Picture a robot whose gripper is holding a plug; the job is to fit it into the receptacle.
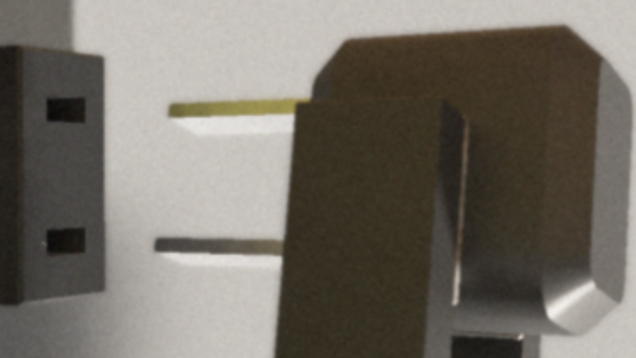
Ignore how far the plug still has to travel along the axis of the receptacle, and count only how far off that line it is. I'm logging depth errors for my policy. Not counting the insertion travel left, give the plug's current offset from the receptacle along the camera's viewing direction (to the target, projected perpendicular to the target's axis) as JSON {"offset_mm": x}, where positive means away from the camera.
{"offset_mm": 4.2}
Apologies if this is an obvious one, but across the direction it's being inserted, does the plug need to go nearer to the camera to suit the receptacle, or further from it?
nearer
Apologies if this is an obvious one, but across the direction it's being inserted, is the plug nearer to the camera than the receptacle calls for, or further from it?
further
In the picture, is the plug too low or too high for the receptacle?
It's too low in the picture.
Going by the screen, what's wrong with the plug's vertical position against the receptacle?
It's low
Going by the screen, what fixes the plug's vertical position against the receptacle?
Bring it higher
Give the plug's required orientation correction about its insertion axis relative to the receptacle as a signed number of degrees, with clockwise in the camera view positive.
-13°
